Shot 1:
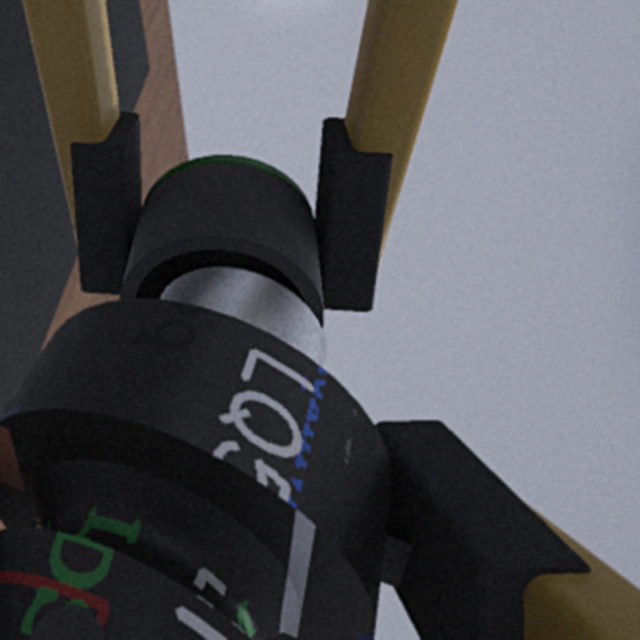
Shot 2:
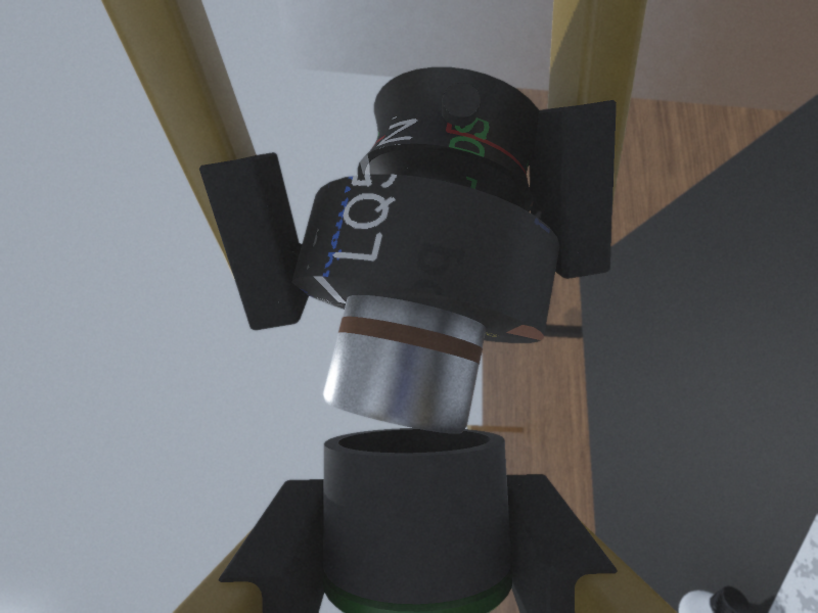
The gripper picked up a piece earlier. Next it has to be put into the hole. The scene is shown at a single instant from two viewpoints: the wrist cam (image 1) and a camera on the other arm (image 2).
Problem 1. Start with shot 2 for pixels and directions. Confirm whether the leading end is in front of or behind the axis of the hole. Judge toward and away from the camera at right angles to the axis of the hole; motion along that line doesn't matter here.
In front
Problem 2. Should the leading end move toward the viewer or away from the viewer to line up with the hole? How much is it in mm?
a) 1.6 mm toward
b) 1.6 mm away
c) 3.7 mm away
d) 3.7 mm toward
b
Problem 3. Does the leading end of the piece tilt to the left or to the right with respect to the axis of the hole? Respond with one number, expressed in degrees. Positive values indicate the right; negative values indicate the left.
-14
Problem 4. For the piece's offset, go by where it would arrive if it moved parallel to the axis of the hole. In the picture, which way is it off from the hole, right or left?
left
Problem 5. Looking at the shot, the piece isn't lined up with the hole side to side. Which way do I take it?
Right
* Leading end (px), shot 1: (241, 331)
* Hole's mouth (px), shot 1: (218, 315)
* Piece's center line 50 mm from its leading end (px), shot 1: (126, 632)
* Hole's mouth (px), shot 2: (414, 439)
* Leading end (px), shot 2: (393, 415)
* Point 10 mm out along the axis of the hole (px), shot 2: (412, 390)
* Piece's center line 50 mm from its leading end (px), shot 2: (442, 195)
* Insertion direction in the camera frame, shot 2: [0.02, 0.99, -0.15]
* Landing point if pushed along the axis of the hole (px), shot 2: (394, 440)
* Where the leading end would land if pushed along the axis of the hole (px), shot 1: (242, 311)
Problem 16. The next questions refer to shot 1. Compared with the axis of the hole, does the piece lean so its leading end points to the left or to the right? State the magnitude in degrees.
Right, 14°
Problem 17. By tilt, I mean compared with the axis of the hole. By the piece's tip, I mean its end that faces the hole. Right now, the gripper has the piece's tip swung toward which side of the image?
Right
